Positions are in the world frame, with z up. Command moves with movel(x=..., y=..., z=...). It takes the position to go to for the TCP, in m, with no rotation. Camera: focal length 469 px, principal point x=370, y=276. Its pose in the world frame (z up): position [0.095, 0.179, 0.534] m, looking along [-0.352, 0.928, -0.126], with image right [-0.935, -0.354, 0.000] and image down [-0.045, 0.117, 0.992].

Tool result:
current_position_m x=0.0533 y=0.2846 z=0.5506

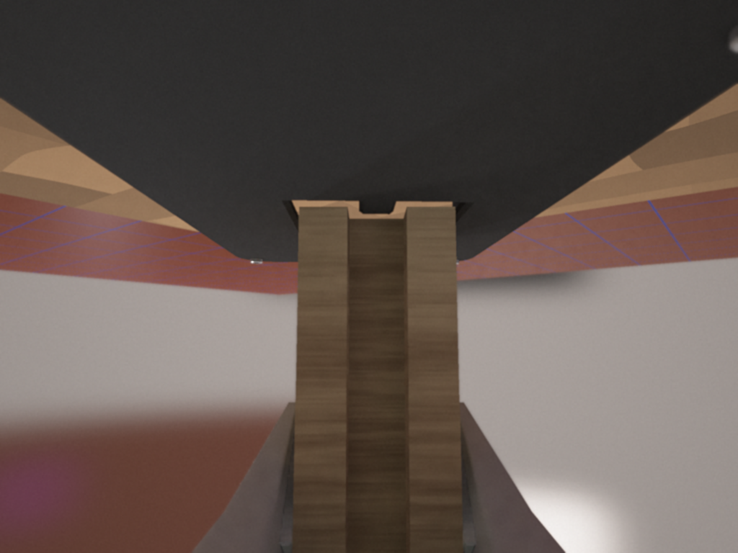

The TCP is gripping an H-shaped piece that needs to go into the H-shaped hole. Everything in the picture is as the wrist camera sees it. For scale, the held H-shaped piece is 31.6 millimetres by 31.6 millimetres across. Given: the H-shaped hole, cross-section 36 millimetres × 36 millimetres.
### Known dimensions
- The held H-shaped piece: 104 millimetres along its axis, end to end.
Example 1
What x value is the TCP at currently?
0.0533
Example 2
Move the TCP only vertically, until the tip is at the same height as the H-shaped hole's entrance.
movel(x=0.0533, y=0.2846, z=0.5504)
